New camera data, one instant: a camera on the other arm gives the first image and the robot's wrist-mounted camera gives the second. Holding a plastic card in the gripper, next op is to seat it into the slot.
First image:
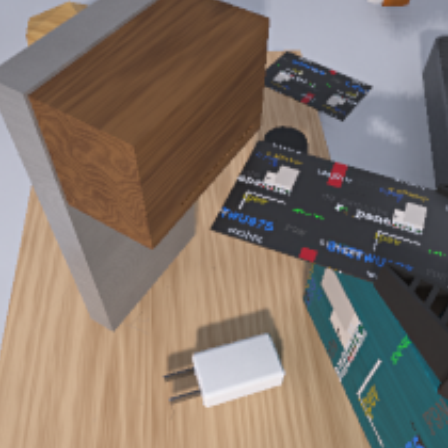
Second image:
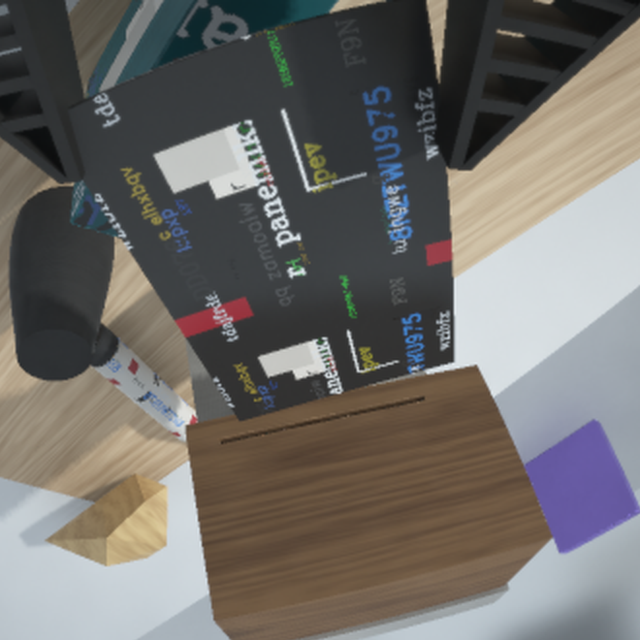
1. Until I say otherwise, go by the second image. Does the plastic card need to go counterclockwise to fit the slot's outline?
Yes

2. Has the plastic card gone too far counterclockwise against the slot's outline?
No

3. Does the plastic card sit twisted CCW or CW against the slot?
It sits twisted 3° CW.

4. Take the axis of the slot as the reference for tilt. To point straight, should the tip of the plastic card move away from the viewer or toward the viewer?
toward

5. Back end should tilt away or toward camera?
away

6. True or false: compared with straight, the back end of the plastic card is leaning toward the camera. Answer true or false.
true

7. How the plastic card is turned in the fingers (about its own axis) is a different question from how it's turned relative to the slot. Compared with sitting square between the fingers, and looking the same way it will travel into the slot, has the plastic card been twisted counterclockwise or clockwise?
counterclockwise

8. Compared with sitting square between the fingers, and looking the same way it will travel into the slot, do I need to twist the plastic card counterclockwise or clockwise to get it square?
clockwise

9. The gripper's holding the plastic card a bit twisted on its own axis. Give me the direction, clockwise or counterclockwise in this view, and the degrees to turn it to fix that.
Clockwise, 8°

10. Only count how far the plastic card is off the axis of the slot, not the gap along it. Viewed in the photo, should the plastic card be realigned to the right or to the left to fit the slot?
Left

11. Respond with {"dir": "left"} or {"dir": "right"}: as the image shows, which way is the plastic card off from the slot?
{"dir": "right"}

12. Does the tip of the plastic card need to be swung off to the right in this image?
No.
